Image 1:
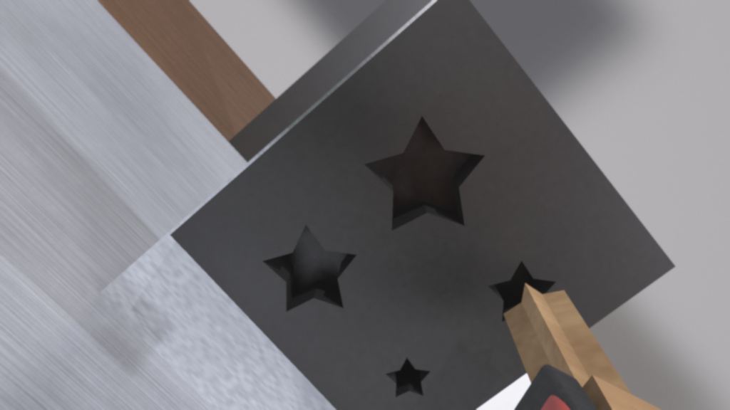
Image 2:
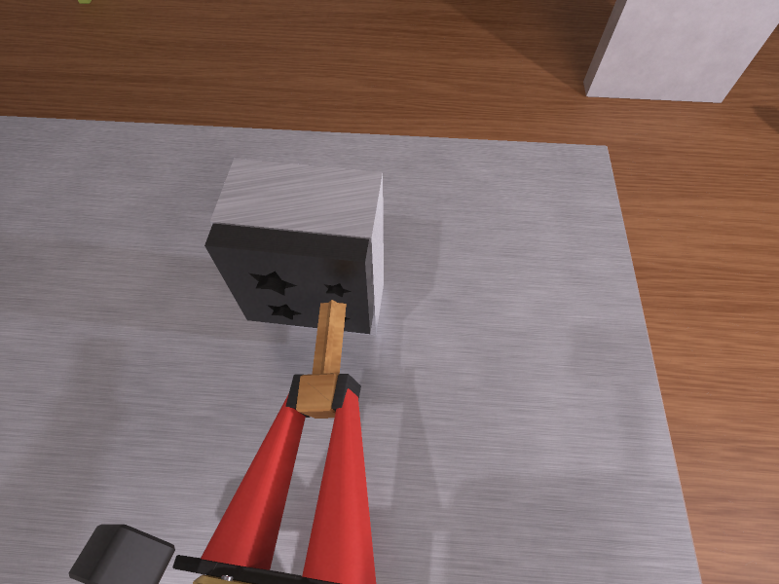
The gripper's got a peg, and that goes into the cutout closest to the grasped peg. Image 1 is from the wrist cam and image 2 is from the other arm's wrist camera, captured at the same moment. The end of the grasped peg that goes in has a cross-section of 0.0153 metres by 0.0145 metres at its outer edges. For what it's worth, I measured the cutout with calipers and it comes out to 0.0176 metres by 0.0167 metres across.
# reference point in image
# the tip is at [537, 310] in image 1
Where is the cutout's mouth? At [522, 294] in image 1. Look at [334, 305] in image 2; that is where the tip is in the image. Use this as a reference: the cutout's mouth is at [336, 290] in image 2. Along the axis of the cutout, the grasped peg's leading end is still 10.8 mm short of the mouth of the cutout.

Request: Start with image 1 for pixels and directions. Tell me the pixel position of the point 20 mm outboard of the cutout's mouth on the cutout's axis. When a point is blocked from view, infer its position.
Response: [544, 327]
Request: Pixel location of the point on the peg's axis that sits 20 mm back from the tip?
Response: [561, 358]
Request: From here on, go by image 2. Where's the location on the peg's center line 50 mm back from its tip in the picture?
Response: [325, 388]
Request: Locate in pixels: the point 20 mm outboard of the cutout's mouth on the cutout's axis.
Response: [330, 319]
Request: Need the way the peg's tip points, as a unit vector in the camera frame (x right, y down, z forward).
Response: [0.05, -0.90, 0.43]
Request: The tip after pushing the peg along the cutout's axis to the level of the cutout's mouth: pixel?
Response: [337, 289]
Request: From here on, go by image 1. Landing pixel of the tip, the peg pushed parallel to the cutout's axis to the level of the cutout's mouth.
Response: [525, 293]
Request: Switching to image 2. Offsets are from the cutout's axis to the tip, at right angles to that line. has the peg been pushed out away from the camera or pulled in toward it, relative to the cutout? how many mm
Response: pulled in toward the camera, 1 mm
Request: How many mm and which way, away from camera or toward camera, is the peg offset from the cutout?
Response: 1 mm toward the camera.
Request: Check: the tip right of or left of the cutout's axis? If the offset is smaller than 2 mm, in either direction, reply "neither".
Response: neither
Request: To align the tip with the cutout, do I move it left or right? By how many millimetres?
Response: 0 mm
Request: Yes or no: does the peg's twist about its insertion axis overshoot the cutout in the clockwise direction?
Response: No
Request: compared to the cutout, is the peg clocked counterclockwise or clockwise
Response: counterclockwise
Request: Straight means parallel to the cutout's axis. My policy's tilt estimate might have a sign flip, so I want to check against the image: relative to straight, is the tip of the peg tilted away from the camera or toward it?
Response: The tip is tilted toward the camera.
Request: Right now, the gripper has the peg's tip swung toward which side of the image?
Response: Left
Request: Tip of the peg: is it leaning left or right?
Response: Left.
